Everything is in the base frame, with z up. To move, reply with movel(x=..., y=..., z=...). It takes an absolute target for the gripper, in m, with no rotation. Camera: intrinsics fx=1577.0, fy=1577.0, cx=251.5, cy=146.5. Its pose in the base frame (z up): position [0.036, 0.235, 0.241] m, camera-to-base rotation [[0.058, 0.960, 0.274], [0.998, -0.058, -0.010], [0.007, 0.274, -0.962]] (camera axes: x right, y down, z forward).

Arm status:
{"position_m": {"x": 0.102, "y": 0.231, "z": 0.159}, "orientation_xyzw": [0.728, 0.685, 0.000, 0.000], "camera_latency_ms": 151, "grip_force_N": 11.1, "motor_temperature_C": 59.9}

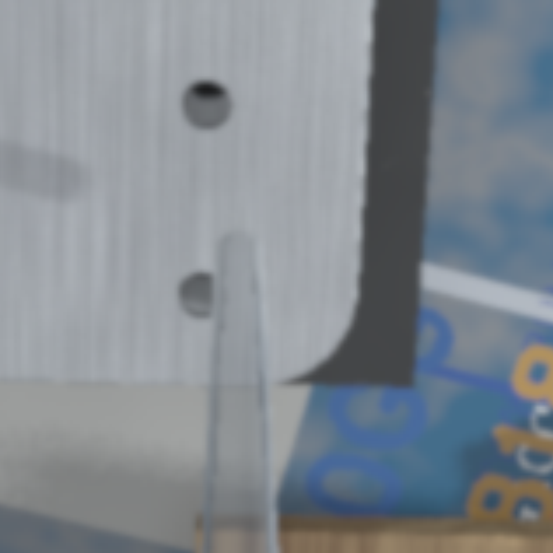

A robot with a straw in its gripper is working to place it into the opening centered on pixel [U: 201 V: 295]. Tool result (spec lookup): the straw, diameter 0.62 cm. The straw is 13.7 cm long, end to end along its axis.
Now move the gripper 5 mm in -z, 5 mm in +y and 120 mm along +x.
movel(x=0.222, y=0.236, z=0.154)
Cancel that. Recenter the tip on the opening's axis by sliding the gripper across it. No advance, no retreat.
movel(x=0.112, y=0.225, z=0.159)
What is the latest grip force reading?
11.1 N
